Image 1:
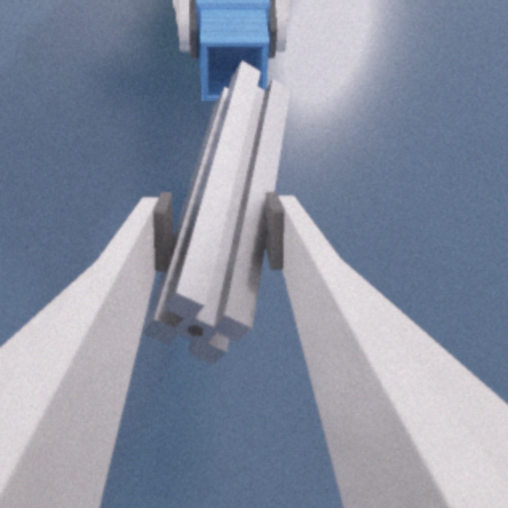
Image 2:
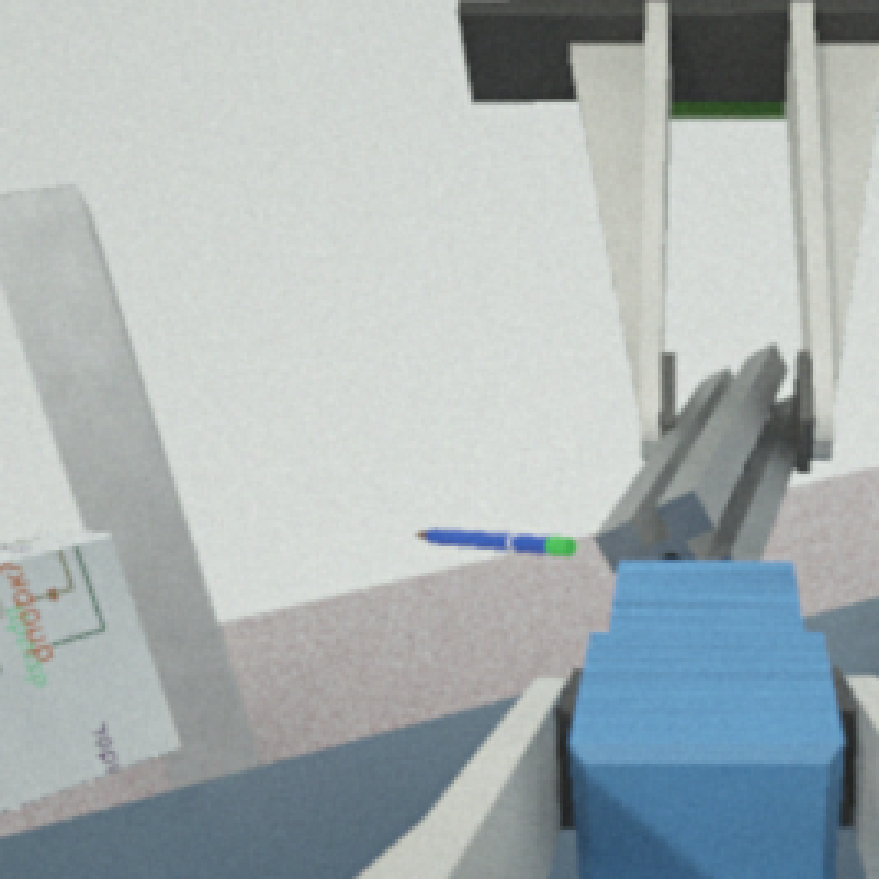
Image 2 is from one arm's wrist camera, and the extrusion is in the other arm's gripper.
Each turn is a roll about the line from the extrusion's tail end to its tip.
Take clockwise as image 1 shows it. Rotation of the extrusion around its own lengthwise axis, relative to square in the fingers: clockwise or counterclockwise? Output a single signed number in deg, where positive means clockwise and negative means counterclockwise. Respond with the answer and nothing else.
+29

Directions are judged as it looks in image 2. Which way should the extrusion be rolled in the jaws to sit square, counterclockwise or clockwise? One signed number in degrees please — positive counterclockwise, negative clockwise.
-29
